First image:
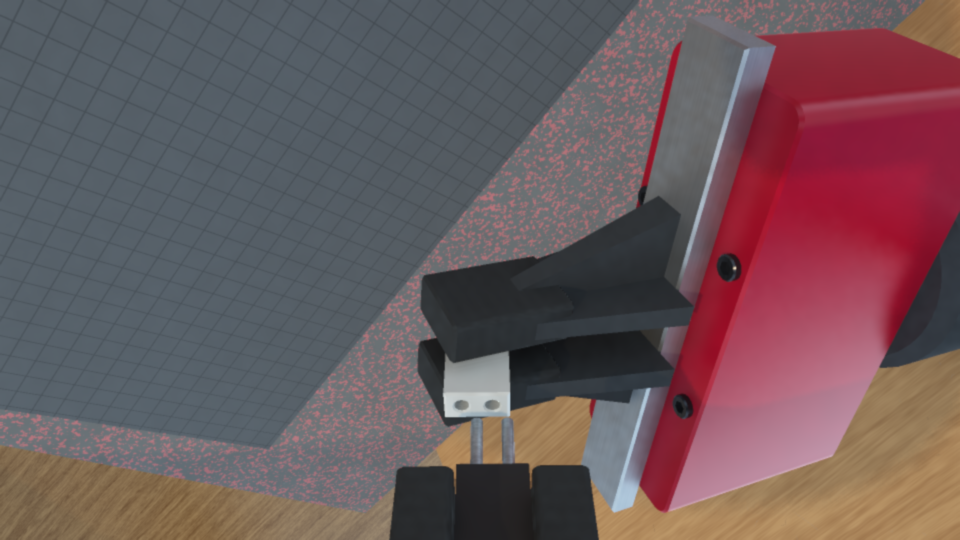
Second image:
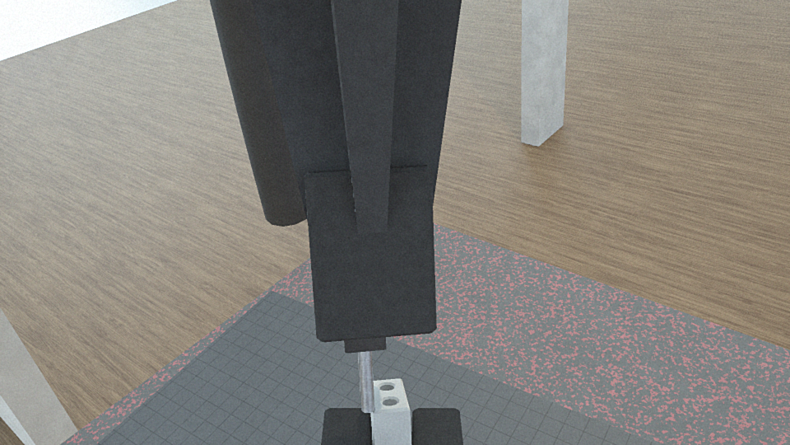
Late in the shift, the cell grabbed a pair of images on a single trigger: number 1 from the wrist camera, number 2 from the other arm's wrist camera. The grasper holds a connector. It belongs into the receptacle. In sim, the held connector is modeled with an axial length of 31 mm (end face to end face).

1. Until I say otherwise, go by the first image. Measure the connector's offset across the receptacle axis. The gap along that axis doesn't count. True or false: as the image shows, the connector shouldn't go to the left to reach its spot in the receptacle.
False
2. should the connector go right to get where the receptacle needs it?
no
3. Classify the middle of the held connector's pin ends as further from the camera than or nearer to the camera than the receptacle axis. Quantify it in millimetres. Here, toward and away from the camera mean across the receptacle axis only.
Further, 4 mm
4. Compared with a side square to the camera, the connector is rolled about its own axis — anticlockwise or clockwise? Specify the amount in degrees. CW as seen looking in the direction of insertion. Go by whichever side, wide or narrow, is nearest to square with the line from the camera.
0°
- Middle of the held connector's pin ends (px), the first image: [492, 421]
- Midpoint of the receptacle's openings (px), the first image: [477, 406]
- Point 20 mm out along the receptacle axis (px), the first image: [476, 510]
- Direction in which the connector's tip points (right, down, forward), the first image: [0.01, -0.61, 0.79]
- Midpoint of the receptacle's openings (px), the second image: [388, 393]
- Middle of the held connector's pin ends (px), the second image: [367, 401]
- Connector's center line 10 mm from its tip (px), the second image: [363, 342]
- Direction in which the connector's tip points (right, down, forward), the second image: [0.05, 0.98, 0.21]
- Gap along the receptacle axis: 0 mm
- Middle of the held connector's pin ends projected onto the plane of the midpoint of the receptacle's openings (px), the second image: [367, 402]
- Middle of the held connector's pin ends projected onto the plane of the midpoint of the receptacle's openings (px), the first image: [492, 420]
